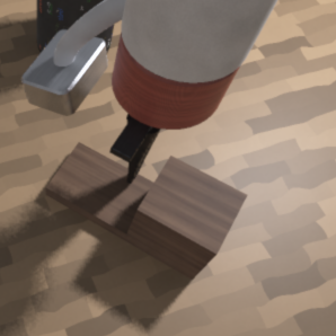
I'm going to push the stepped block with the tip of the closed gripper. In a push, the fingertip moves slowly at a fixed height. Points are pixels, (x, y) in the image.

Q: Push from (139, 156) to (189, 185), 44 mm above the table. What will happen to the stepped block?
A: It slides, and turns clockwise by about 10° (seen from above).

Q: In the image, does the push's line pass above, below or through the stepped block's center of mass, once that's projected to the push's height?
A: Above it

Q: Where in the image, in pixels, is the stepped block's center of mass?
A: (163, 212)

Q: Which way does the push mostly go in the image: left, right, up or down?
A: right
